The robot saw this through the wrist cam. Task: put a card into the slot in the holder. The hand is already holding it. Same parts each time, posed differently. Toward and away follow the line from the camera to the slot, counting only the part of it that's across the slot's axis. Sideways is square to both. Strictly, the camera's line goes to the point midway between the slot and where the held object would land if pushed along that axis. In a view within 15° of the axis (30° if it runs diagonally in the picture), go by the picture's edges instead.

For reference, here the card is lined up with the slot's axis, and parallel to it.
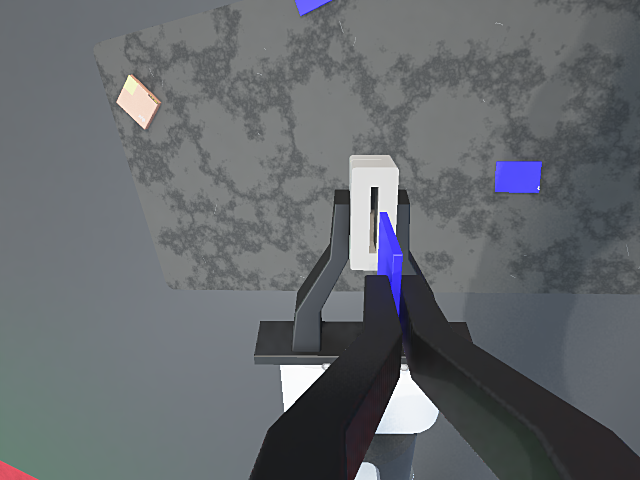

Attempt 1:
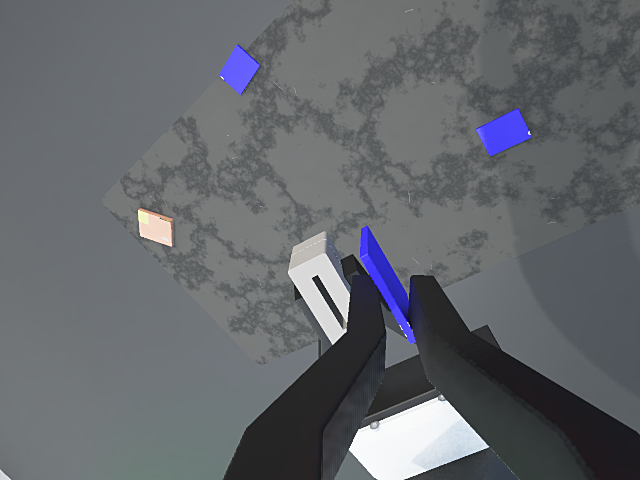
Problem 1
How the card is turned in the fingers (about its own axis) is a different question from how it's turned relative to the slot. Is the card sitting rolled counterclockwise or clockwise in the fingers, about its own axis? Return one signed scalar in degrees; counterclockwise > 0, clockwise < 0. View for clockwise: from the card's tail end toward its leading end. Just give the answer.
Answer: 30.3

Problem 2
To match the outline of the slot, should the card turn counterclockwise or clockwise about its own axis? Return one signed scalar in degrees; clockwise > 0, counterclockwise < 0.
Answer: 2.3
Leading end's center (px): (384, 261)
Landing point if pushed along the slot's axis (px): (376, 231)

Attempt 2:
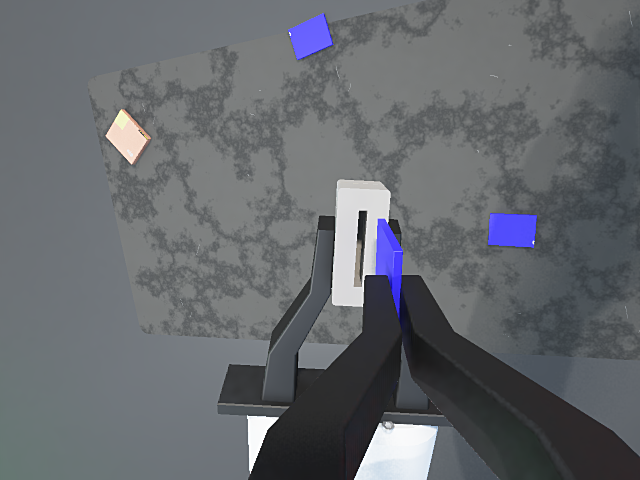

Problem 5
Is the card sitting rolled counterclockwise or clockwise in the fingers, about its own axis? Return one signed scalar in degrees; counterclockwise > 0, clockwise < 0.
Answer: -0.5

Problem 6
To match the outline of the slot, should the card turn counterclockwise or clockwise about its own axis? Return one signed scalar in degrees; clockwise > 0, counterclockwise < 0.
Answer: 2.6
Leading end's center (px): (379, 257)
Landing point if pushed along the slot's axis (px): (377, 251)

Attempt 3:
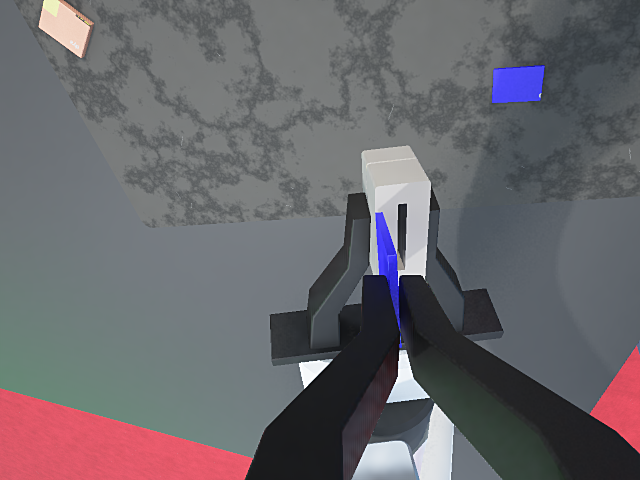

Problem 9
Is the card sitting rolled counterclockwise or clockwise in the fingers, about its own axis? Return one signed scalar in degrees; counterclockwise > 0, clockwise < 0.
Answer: 5.3

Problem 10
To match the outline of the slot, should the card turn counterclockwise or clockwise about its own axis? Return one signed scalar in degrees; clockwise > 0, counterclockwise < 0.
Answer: 0.6
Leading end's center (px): (381, 251)
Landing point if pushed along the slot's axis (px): (378, 243)

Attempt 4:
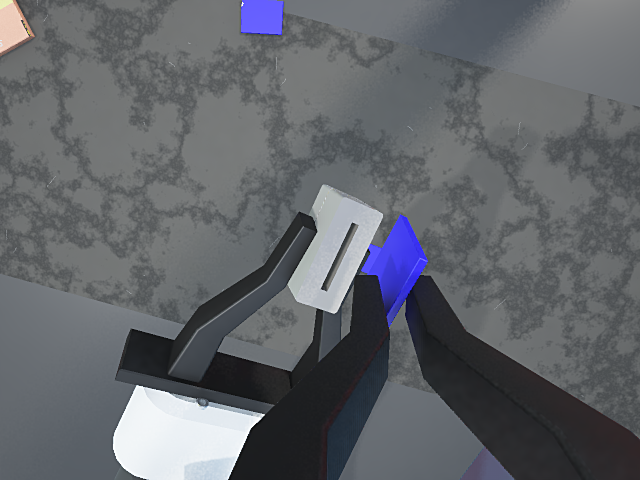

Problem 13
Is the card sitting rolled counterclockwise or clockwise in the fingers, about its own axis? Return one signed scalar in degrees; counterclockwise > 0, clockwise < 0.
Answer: -25.1

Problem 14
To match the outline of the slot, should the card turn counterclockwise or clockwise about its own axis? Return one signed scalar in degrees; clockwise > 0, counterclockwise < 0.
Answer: 1.4
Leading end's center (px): (384, 251)
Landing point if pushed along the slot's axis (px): (363, 234)

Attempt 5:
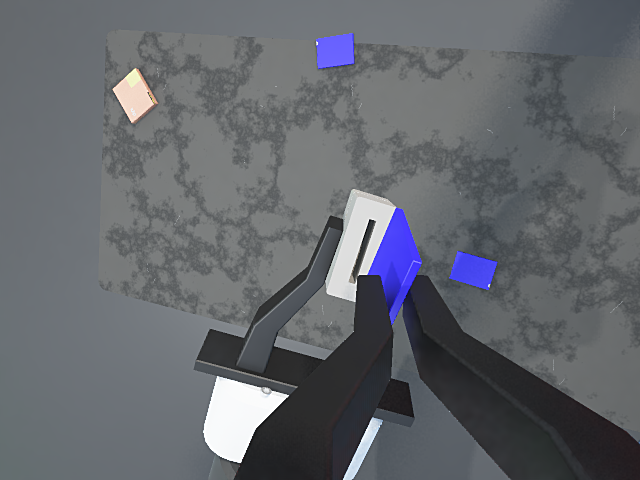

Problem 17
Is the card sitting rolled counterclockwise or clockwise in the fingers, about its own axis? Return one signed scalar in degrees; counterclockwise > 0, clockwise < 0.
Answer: -18.7

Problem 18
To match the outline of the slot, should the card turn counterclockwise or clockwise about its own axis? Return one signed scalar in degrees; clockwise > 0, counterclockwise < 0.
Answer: -1.1
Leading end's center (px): (383, 244)
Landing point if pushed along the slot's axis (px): (370, 224)

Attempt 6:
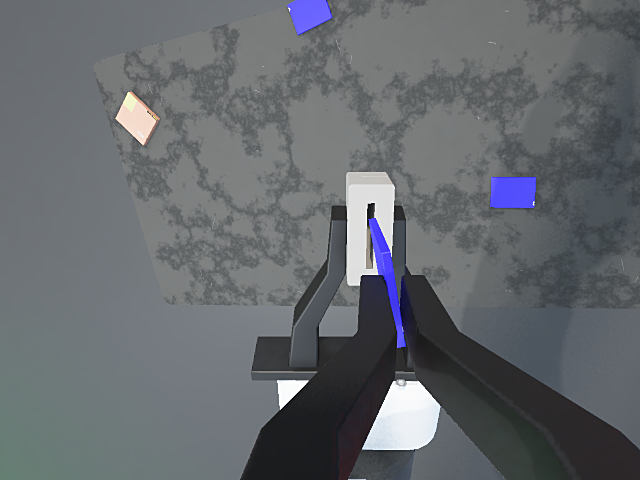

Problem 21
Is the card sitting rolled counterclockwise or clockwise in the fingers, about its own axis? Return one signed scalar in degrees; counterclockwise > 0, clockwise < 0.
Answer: 10.8

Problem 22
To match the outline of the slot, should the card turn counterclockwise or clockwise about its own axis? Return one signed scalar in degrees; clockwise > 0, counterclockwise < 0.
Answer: 10.8
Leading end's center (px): (378, 257)
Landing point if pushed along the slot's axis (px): (370, 228)

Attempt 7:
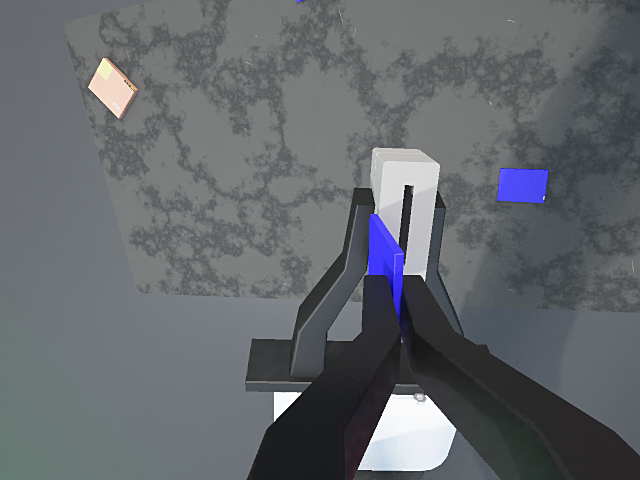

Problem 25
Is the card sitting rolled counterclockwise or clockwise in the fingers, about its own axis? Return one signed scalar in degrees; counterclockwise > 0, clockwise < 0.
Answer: 0.1

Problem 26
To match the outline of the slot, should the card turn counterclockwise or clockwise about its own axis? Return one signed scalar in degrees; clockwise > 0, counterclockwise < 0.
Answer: 2.9
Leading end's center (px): (372, 253)
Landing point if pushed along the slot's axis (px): (372, 252)
